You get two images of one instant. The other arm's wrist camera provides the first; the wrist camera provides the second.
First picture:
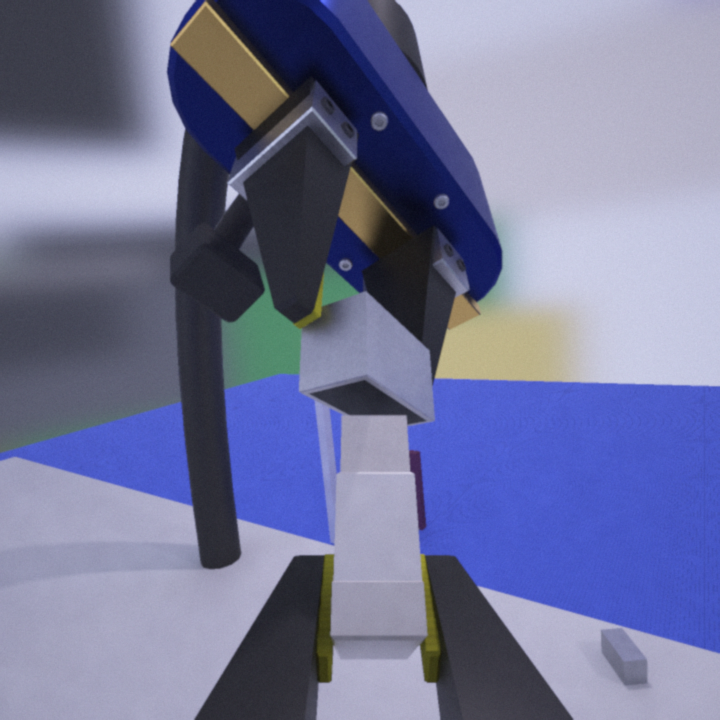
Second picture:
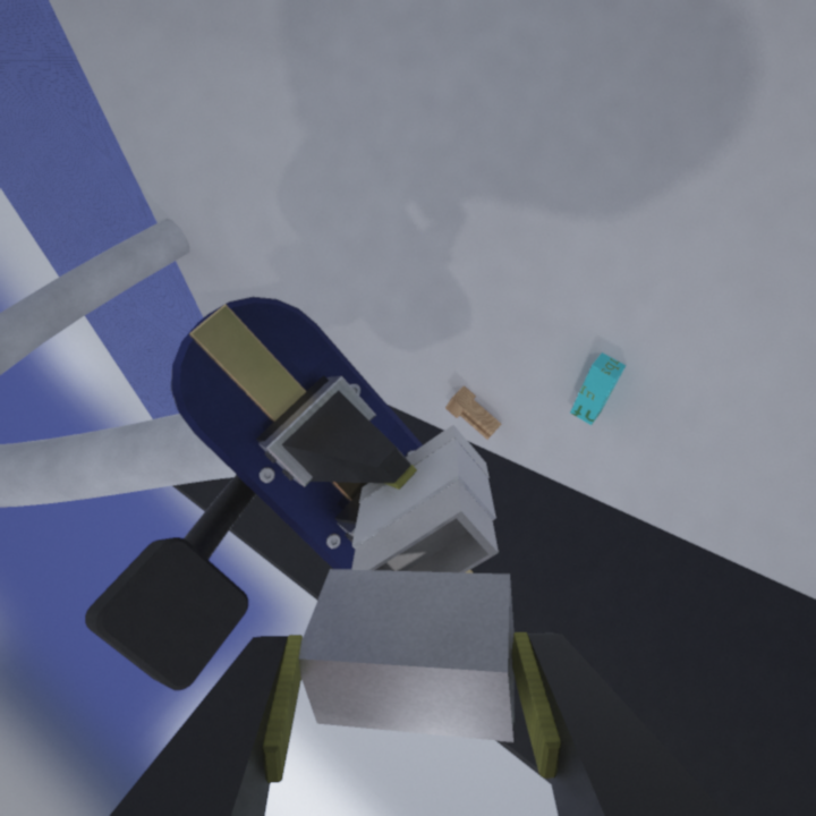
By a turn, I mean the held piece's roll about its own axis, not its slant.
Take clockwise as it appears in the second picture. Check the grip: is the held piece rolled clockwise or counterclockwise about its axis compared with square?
counterclockwise

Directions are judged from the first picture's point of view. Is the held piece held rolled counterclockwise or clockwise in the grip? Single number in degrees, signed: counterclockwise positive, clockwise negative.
-9

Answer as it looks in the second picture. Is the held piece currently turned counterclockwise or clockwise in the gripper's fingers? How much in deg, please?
9 degrees counterclockwise
